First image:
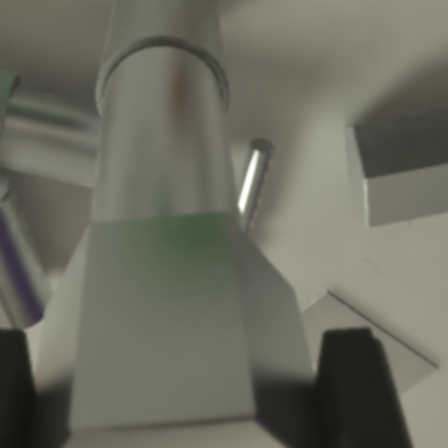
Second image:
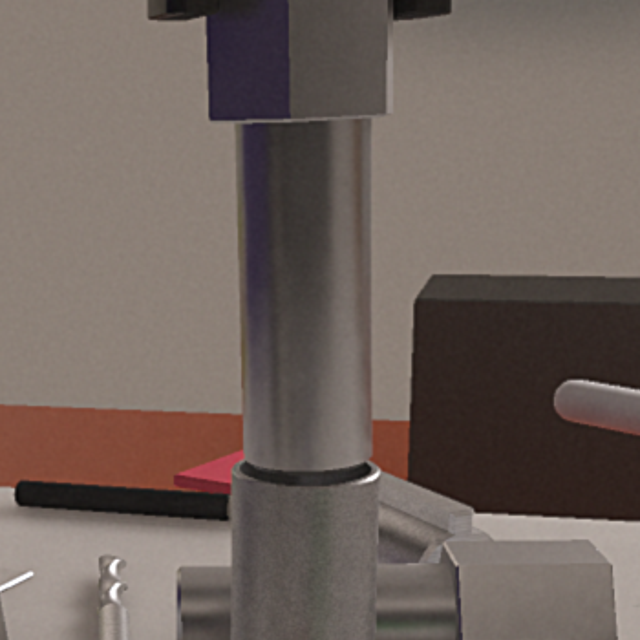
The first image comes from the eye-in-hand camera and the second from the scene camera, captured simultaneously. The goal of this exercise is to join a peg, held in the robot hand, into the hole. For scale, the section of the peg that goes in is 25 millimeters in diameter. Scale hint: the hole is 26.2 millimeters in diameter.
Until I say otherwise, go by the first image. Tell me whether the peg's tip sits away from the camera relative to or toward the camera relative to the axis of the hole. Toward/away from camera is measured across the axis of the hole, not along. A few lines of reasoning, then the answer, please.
The first image: leading end at (162, 97), hole at (162, 98)
The second image: leading end at (307, 460), hole at (305, 468)
Let g be the gap along the axis, d the offset away from the first image's camera, and s the offset to the right in the first image
s ≈ -0.1 mm
In the first image it looks -0.2 mm out along the axis: 0.46 g + 0.89 d = -0.2
In the second image it looks 1.5 mm out along the axis: 0.97 g + 0.24 d - 0.07 s = 1.5
Solving: g = 1.8 mm, d = -1.2 mm
So: Toward
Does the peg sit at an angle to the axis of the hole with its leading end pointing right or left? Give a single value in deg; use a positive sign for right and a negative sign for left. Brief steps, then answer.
Leading end at (162, 97)
50 mm back along its center line: (166, 241)
If it were straight, that would be at (157, 241)
The difference has a component of 9.2 px right
At about 6.29 px/mm, that's 9.2 / 6.29 = 1.5 mm
Its tail end leans asin(1.5 / 50) = 2° that way, so its leading end points left
So: -2
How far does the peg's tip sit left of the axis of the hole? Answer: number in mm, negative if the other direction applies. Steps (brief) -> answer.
Leading end at (162, 97), hole at (162, 98)
Gap along the axis ≈ 1.9 mm
Pushed straight in, it lands at (162, 93)
Its miss has a component of 0.5 px left
Scale that way ≈ 4.58 px/mm
Offset = 0.5 / 4.58 = 0.1 mm
So: +0.1
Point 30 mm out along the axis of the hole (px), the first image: (160, 173)
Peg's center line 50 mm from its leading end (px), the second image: (304, 198)
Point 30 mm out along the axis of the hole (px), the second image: (307, 315)
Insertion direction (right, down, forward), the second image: [0.01, 0.95, 0.30]
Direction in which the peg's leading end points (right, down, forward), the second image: [0.04, 0.95, 0.31]
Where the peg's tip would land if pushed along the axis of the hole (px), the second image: (307, 469)
